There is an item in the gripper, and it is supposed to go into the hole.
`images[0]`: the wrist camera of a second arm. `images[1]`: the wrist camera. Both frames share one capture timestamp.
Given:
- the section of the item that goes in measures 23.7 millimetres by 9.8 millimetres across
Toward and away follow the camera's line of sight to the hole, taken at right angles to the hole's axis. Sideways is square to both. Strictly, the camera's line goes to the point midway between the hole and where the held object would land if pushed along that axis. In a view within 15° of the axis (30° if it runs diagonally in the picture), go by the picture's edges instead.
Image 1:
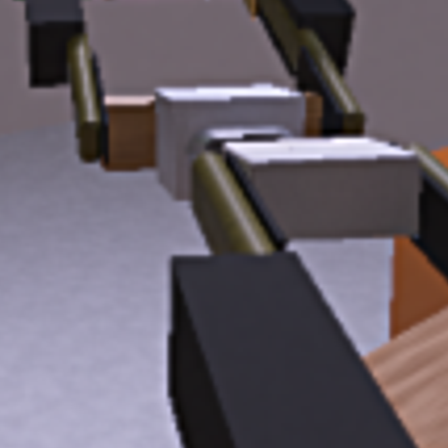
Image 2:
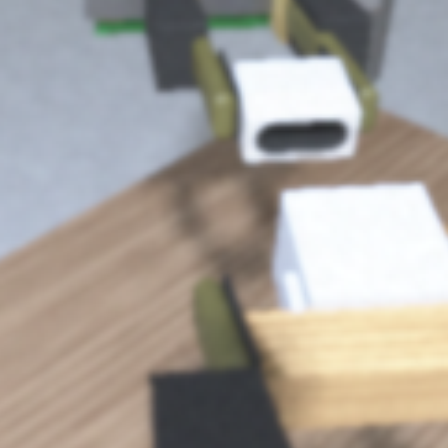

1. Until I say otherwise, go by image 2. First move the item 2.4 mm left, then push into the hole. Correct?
Yes. It's already straight, so go ahead.

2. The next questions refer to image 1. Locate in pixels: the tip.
[249, 153]

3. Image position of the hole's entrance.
[294, 176]

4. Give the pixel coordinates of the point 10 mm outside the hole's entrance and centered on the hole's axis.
[280, 168]

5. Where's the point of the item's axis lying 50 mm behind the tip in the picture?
[205, 129]

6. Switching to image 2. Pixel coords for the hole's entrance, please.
[301, 137]

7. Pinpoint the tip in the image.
[335, 204]

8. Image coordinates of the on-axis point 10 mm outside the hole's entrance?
[309, 162]

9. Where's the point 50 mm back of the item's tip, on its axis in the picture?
[394, 380]

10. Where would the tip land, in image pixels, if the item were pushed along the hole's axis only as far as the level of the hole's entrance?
[311, 133]

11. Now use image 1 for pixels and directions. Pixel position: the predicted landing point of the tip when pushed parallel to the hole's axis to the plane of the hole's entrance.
[282, 172]
